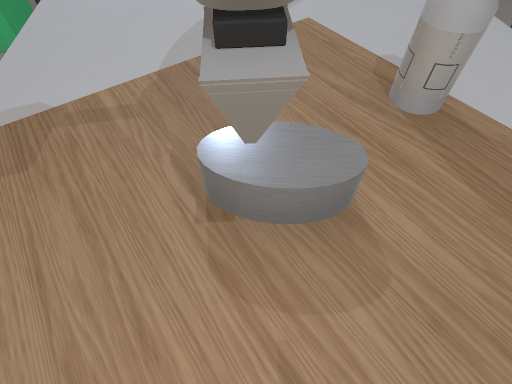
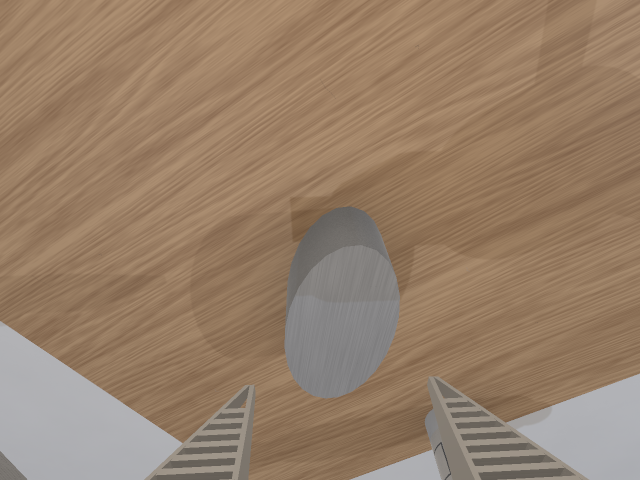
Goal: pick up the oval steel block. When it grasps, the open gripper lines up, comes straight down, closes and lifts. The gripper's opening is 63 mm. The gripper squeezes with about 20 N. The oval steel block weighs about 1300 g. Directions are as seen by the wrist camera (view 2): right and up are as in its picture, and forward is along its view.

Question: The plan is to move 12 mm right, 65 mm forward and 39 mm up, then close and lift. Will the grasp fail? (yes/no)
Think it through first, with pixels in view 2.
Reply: Open fingertips: (297, 267) and (415, 263)
Their height above the table: 8 mm
Way in: a finger hits the oval steel block at (294, 307).
Answer: yes

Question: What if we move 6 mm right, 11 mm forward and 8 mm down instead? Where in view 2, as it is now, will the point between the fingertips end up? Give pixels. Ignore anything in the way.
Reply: (354, 393)

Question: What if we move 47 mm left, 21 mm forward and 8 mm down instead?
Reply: (226, 383)
